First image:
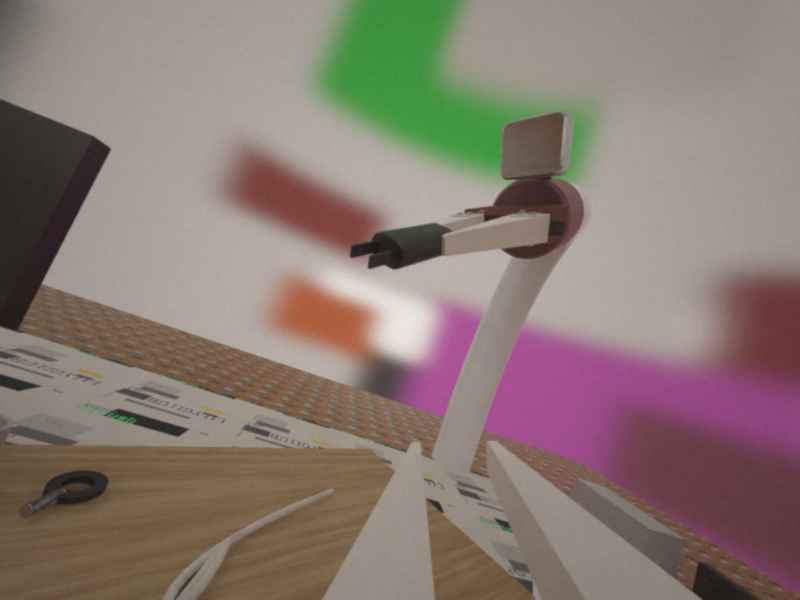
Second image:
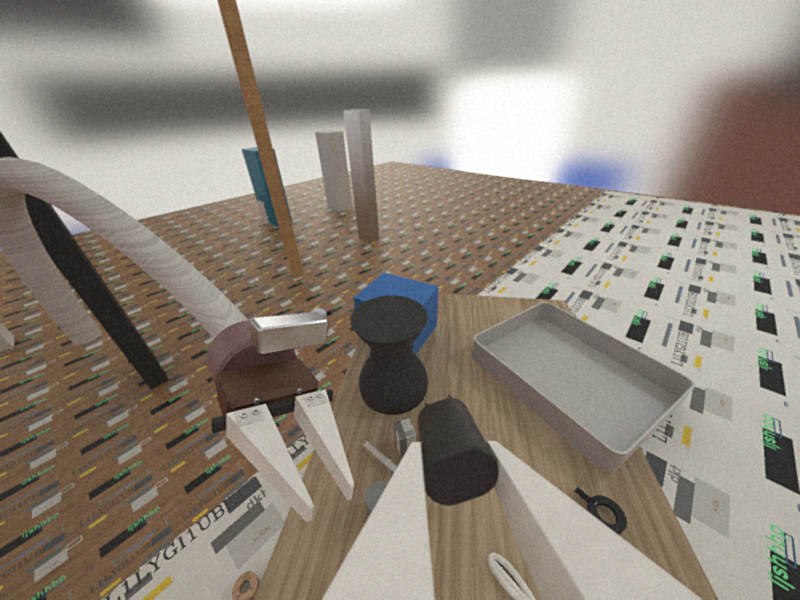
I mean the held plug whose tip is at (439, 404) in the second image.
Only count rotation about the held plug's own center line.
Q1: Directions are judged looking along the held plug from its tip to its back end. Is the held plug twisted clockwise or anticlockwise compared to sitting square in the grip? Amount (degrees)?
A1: 18° clockwise
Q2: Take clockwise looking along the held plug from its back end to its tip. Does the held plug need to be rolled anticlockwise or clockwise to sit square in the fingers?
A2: Clockwise
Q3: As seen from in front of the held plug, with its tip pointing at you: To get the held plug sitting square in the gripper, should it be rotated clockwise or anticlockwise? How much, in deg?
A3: 18° anticlockwise
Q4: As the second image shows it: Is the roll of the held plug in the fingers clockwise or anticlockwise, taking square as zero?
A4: Anticlockwise
